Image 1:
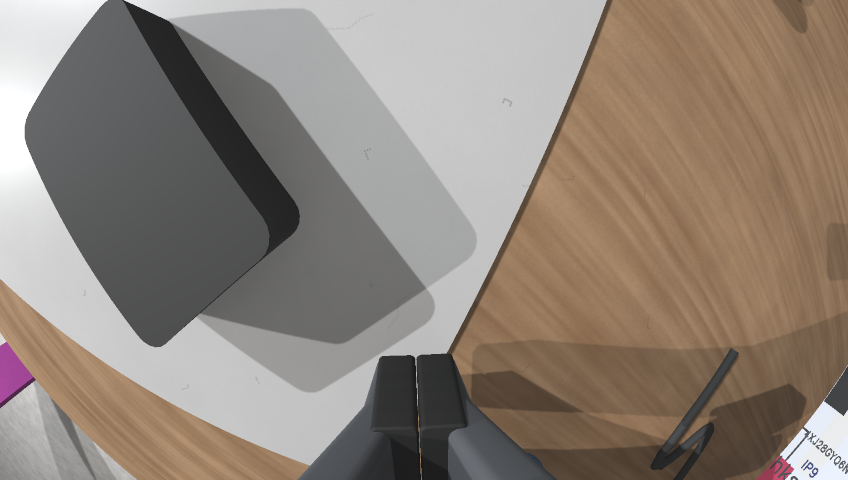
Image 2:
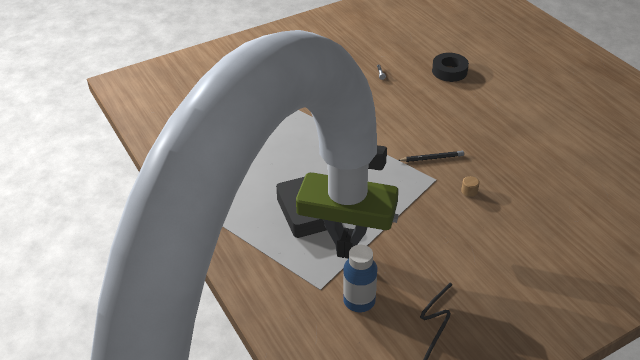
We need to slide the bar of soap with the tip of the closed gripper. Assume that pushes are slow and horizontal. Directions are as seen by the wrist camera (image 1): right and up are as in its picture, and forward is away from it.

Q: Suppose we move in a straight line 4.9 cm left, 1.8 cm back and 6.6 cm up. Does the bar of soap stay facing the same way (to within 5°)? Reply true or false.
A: false
